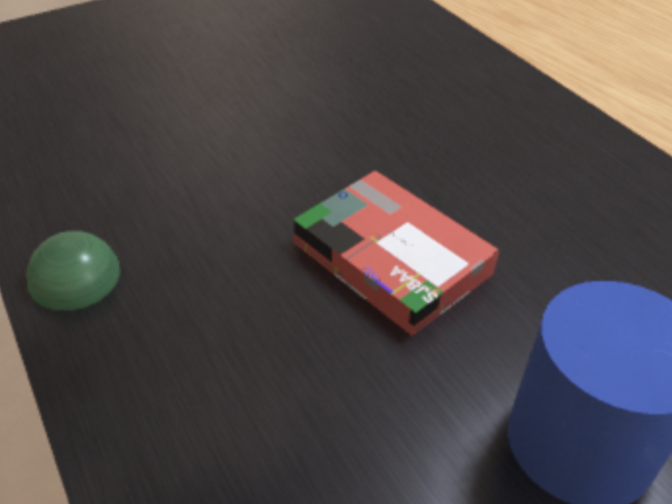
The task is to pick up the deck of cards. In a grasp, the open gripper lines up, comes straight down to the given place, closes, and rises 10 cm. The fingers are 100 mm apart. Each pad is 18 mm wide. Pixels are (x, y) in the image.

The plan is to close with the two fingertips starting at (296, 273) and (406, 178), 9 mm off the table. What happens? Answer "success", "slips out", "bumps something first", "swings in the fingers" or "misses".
success
